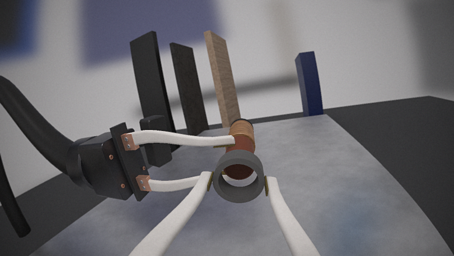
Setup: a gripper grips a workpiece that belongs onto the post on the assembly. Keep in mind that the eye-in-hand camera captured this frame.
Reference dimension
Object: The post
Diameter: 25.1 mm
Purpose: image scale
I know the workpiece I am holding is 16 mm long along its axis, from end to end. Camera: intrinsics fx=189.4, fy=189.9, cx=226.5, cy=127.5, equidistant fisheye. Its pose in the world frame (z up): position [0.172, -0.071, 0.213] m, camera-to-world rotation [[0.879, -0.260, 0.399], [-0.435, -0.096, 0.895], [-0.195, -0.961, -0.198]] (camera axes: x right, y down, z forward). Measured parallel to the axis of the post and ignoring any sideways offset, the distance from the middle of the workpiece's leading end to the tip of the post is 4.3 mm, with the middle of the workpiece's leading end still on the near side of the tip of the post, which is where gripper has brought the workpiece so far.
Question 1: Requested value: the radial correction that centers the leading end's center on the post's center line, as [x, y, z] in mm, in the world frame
[-0.7, 0.4, 1.1]

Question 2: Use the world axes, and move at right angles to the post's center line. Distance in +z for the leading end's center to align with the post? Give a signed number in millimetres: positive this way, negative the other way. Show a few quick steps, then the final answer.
Move right ≈ -1.0 mm, along [0.82, -0.51, -0.25]
Move away from the camera ≈ -0.9 mm, along [-0.18, 0.19, -0.97]
z: -1.0 × -0.25 + -0.9 × -0.97 = 1.1 mm
=> 1.1

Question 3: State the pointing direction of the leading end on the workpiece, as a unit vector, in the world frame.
[0.54, 0.84, 0.03]
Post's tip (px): (238, 167)
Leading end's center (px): (239, 171)
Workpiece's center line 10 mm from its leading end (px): (238, 178)
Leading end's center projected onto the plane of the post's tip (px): (239, 168)
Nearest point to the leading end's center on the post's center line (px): (238, 170)
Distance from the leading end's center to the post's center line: 1.4 mm
